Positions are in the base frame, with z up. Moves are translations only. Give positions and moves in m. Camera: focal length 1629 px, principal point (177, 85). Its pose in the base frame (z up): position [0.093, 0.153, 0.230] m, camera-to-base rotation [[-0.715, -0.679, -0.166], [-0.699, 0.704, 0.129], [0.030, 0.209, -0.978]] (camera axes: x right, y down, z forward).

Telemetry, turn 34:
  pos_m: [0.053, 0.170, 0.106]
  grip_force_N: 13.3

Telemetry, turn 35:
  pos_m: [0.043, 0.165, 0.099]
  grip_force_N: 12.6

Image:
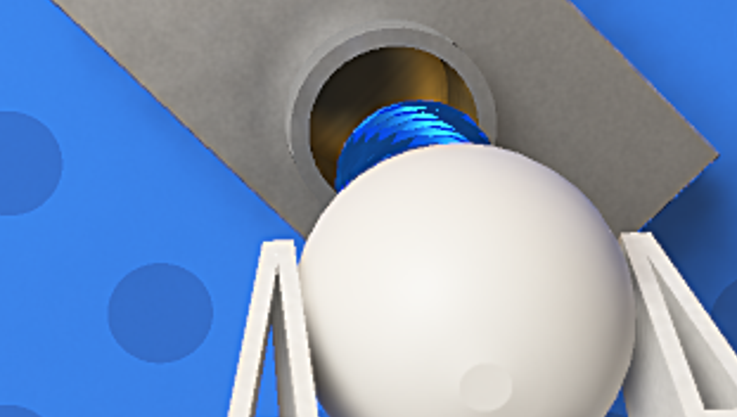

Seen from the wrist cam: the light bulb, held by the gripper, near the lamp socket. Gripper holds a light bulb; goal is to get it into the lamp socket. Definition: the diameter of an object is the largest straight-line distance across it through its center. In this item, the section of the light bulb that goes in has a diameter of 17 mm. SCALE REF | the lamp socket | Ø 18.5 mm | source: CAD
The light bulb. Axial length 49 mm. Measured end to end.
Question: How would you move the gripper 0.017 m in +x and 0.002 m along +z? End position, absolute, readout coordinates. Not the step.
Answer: [0.060, 0.165, 0.101]
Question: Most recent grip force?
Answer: 12.6 N
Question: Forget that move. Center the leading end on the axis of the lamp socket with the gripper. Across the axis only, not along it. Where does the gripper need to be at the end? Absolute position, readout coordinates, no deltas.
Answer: [0.046, 0.164, 0.099]
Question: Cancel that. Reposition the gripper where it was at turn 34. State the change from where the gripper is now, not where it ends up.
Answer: [0.010, 0.005, 0.007]
